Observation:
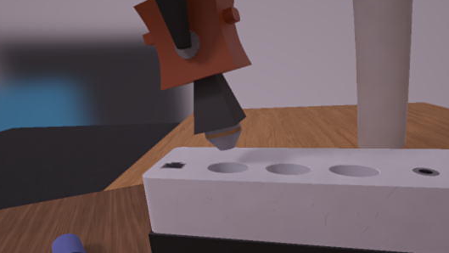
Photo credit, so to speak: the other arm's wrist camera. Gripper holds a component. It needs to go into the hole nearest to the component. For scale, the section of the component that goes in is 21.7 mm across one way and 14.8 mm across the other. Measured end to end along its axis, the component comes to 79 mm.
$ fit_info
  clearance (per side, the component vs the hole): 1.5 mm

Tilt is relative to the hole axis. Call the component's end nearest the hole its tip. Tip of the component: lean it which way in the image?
Left

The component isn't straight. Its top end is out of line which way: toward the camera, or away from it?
away

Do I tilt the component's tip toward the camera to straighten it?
No.

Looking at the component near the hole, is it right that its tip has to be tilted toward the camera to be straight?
No
